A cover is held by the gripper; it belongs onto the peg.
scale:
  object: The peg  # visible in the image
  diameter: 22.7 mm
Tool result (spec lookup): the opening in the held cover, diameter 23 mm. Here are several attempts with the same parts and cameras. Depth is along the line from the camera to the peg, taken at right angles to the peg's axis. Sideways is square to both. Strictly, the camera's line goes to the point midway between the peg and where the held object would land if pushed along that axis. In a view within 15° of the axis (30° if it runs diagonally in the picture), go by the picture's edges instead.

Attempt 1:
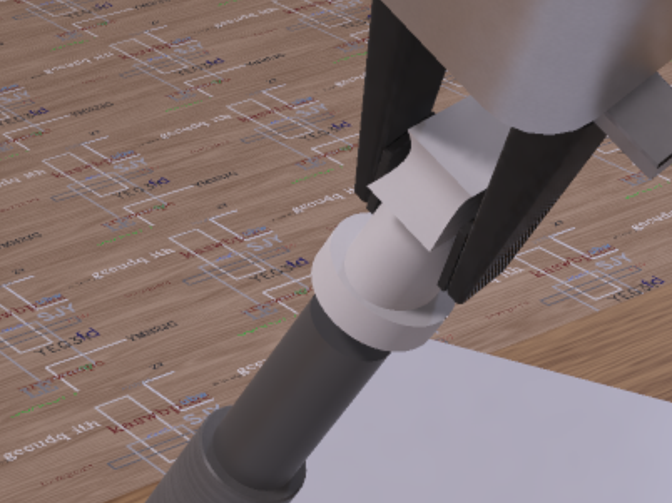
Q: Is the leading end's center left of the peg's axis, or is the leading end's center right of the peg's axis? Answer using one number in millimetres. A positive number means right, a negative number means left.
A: 0
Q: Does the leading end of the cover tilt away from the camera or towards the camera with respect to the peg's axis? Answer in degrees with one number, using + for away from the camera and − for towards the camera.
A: 0.0
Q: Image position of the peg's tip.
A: (353, 322)
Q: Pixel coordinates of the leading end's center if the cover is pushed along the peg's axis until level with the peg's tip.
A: (353, 322)
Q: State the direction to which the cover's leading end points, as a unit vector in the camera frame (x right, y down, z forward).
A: [-0.41, 0.59, 0.69]

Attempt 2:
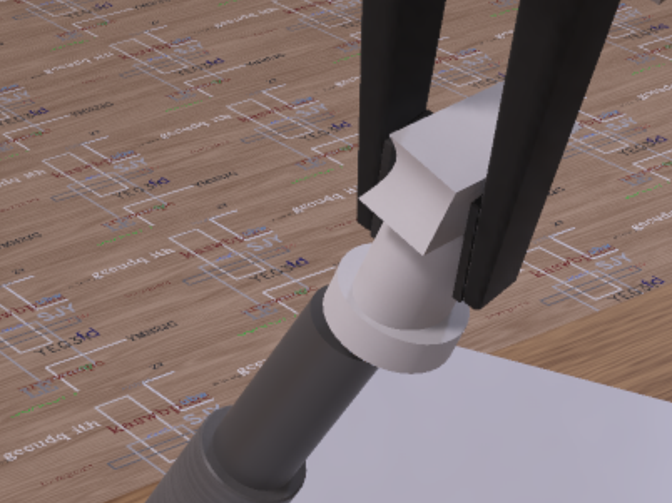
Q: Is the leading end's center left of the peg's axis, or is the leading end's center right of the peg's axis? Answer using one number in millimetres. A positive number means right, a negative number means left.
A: 7
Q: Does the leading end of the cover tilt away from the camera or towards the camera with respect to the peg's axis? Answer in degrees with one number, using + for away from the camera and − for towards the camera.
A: -2.3
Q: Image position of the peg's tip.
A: (353, 322)
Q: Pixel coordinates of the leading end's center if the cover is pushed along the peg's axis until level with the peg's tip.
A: (378, 335)
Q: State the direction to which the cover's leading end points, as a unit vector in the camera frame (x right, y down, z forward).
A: [-0.32, 0.69, 0.65]

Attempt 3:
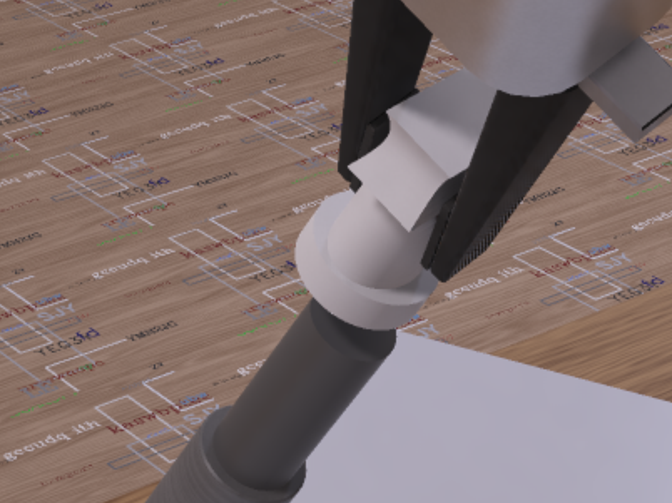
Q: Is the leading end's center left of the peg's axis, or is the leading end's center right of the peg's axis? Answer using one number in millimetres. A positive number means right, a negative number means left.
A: -6
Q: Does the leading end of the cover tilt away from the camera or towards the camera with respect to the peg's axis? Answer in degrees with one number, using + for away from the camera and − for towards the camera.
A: 1.3
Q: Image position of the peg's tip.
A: (353, 322)
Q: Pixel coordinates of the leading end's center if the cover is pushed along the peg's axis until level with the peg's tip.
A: (336, 301)
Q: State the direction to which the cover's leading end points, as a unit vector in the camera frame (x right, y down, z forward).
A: [-0.40, 0.58, 0.71]

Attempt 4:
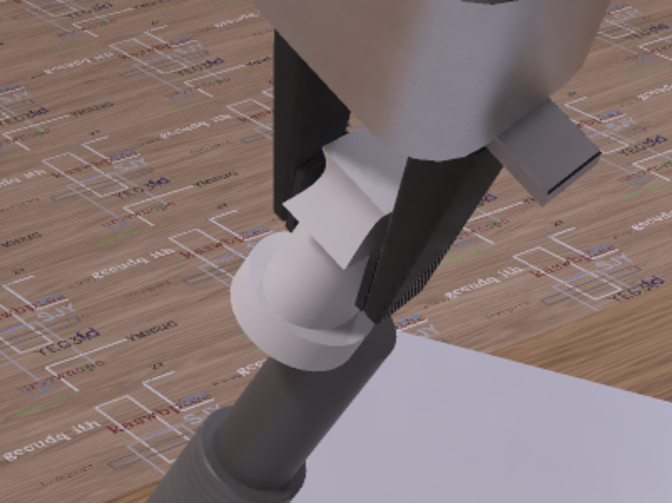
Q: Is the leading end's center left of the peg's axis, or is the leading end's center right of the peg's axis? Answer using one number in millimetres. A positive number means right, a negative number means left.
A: -12
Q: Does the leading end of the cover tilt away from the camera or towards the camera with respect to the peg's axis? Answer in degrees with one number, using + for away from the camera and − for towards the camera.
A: -0.9
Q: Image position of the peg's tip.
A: (353, 322)
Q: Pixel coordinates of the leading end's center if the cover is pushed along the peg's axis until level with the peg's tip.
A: (290, 319)
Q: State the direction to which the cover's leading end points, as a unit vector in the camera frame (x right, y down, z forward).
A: [-0.42, 0.60, 0.68]

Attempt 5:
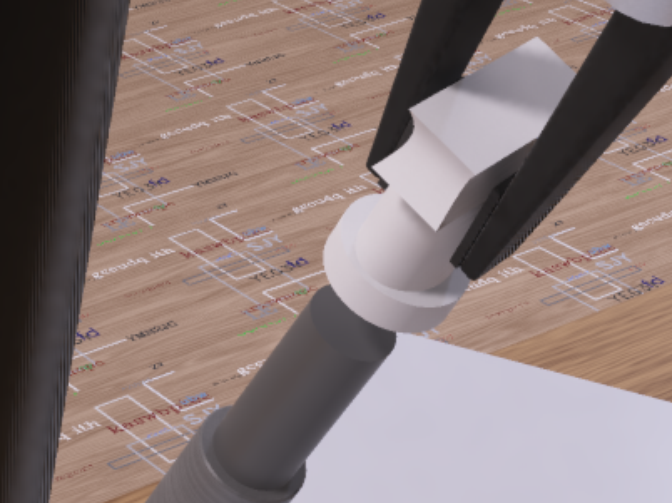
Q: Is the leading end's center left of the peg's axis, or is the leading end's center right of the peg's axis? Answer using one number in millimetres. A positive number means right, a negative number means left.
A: 0
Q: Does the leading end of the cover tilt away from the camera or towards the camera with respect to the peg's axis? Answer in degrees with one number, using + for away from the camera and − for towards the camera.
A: 1.7
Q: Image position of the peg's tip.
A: (353, 322)
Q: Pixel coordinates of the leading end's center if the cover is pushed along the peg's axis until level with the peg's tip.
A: (353, 322)
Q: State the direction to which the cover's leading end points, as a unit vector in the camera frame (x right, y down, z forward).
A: [-0.37, 0.60, 0.71]

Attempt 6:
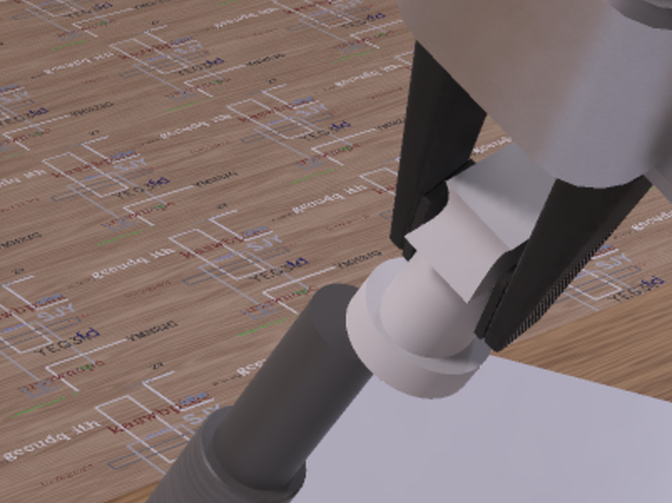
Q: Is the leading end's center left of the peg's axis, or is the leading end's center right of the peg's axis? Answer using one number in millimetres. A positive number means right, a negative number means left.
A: 13
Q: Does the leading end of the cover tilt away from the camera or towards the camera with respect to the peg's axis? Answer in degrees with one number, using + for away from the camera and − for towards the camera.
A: 0.6
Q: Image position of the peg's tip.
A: (353, 322)
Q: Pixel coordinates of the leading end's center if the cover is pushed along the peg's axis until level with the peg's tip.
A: (388, 366)
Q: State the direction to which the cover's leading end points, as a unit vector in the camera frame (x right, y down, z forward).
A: [-0.41, 0.59, 0.70]

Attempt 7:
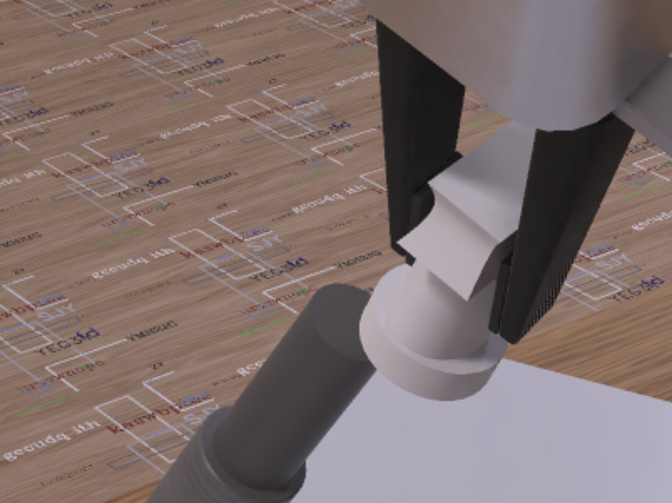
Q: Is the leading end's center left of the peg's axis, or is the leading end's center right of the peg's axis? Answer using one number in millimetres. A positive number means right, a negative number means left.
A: 17
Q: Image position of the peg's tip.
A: (353, 322)
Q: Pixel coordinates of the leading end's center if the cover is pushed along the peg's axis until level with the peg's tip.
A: (400, 377)
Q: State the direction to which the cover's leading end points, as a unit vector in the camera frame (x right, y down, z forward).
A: [-0.29, 0.64, 0.71]

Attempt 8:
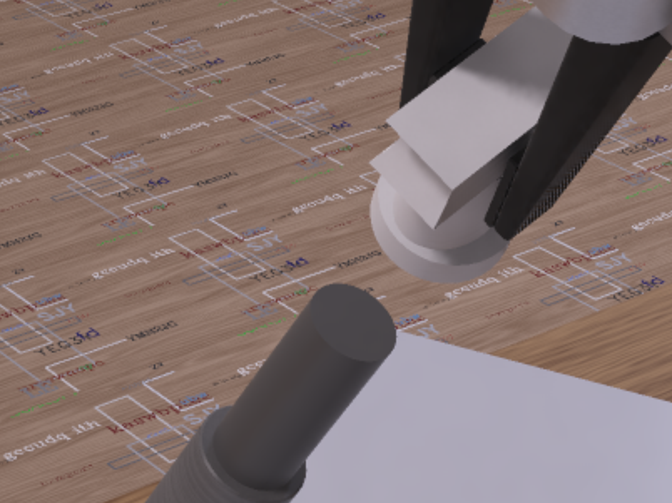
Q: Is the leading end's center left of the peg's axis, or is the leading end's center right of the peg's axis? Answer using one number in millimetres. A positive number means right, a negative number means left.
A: 1
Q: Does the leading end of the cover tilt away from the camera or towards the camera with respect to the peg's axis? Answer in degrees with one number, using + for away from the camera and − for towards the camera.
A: 23.0
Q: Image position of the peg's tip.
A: (353, 322)
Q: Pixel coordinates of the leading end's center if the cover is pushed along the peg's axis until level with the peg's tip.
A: (369, 311)
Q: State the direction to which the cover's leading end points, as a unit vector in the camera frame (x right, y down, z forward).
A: [-0.13, 0.40, 0.91]
